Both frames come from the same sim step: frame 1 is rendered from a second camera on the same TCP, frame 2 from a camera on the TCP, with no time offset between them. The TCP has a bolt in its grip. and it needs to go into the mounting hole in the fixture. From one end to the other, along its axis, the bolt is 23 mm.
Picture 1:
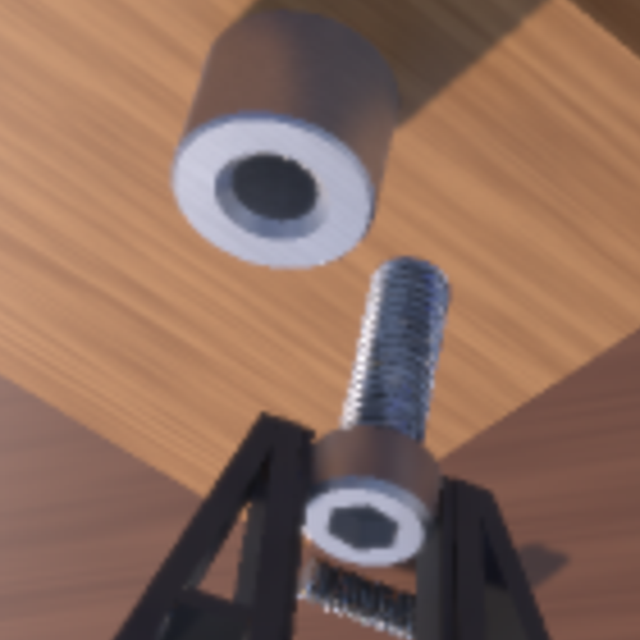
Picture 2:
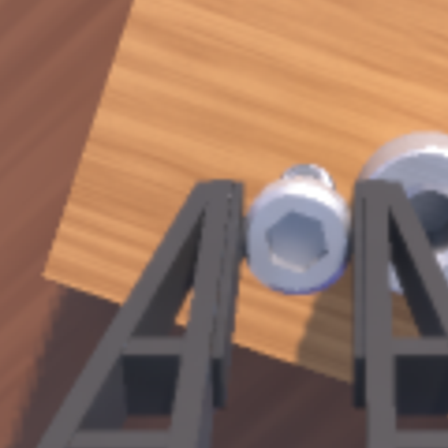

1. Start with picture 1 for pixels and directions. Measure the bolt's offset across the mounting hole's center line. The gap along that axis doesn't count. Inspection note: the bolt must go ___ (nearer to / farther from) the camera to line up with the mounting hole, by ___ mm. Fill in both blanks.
Nearer to, 5 mm

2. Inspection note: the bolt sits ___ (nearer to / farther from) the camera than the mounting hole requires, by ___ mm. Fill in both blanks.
Farther from, 5 mm

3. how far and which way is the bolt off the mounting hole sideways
11 mm right

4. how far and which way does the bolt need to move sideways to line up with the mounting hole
11 mm left

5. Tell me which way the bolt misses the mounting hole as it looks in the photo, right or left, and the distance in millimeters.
Right, 11 millimeters
